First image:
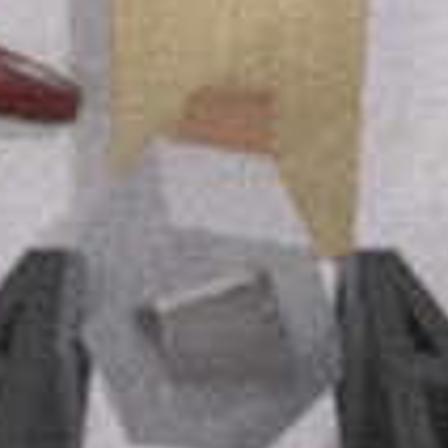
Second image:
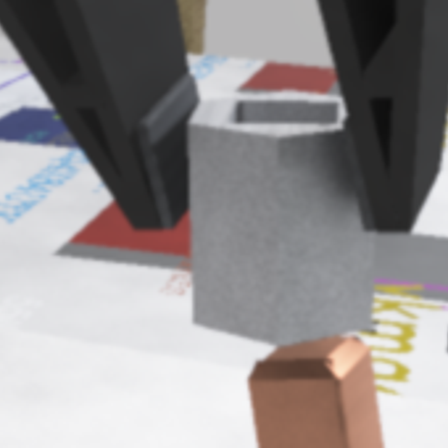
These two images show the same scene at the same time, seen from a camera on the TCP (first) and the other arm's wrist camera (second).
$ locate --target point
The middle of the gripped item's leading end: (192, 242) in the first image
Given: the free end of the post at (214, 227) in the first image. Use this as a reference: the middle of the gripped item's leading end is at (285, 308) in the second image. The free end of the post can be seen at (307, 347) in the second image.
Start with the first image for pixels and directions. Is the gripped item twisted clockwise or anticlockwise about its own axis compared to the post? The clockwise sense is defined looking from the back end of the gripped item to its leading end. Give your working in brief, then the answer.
Across its leading end, its midline runs from (99, 275) to (286, 209)
Matched to the post, that would run from (92, 245) to (290, 239)
So it's rolled about 19° anticlockwise
Final answer: Anticlockwise
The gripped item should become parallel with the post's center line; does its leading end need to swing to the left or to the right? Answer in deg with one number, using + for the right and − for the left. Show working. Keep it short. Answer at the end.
Leading end at (192, 242)
20 mm back along its center line: (211, 321)
If it were straight, that would be at (175, 313)
The difference has a component of 37.6 px to the right
At about 10.49 px/mm, that's 37.6 / 10.49 = 3.6 mm
Its back end leans asin(3.6 / 20) = 10° that way, so its leading end points to the left
Final answer: 10
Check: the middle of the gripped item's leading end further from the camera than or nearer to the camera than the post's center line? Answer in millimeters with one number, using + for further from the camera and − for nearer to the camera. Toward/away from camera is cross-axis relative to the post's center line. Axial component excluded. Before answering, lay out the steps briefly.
The first image: leading end at (192, 242), post at (214, 227)
The second image: leading end at (285, 308), post at (307, 347)
Let g be the gap along the axis, d the offset away from the first image's camera, and s the offset to the right in the first image
s ≈ -2.0 mm
In the first image it looks 2.2 mm out along the axis: 0.32 g + 0.95 d + 0.02 s = 2.2
In the second image it looks 5.2 mm out along the axis: 0.96 g - 0.23 d - 0.17 s = 5.2
Solving: g = 5.2 mm, d = 0.6 mm
Final answer: 0.6
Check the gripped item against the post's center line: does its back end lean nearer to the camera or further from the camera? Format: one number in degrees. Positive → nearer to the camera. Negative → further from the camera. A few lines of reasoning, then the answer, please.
Leading end at (192, 242)
20 mm back along its center line: (211, 321)
If it were straight, that would be at (175, 313)
The difference has a component of 2.0 px further from the camera
At about 9.73 px/mm, that's 2.0 / 9.73 = 0.2 mm
Its back end leans asin(0.2 / 20) = 1° that way, so its leading end points nearer to the camera
Final answer: -1
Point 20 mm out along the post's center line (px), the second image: (284, 193)
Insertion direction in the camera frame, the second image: [0.15, 0.98, 0.12]
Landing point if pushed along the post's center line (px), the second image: (291, 348)
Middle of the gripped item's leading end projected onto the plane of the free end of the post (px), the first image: (196, 227)
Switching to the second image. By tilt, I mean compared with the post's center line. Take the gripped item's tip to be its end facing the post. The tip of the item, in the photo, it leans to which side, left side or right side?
left
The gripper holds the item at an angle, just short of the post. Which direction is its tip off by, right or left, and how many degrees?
Left, 8 degrees
